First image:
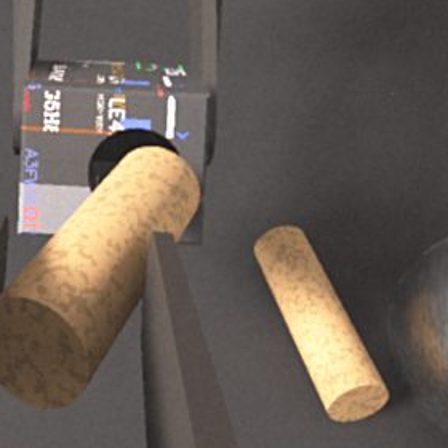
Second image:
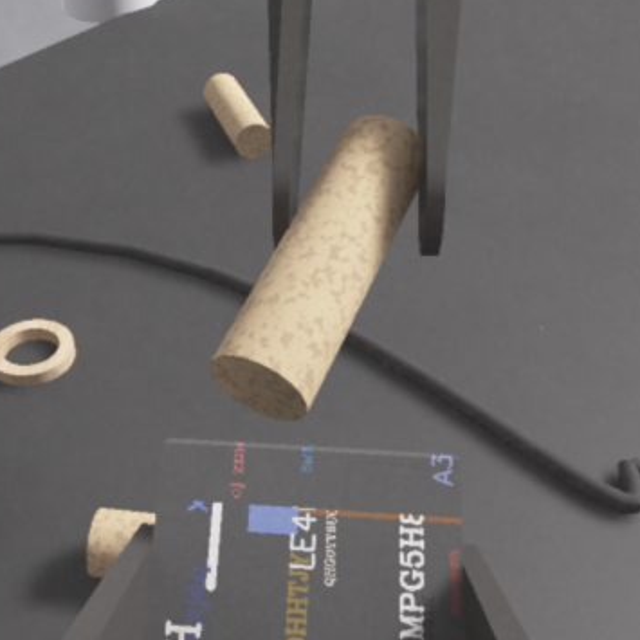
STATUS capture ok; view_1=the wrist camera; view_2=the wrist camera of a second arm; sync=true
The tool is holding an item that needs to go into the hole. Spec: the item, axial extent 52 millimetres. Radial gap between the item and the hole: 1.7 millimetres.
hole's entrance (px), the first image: [136, 175]
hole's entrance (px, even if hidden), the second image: [275, 474]
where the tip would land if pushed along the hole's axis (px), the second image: [252, 470]
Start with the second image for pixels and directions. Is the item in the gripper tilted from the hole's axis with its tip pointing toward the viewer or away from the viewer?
toward
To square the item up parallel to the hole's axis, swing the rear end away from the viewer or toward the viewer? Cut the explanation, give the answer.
toward
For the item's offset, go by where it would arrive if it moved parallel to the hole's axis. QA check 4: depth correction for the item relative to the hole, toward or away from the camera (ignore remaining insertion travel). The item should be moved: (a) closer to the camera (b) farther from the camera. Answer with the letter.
b
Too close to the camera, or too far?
Too close.
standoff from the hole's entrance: 12.2 mm
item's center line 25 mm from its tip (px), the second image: [325, 263]
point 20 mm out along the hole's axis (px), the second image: [283, 344]
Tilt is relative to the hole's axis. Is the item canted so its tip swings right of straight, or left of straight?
Left
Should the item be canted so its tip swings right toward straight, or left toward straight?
Right
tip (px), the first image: [157, 187]
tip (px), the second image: [257, 388]
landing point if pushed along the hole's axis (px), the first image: [153, 168]
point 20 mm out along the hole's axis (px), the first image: [140, 208]
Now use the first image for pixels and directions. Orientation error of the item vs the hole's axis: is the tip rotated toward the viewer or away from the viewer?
toward
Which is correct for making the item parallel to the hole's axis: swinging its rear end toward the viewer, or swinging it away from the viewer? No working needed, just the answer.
toward
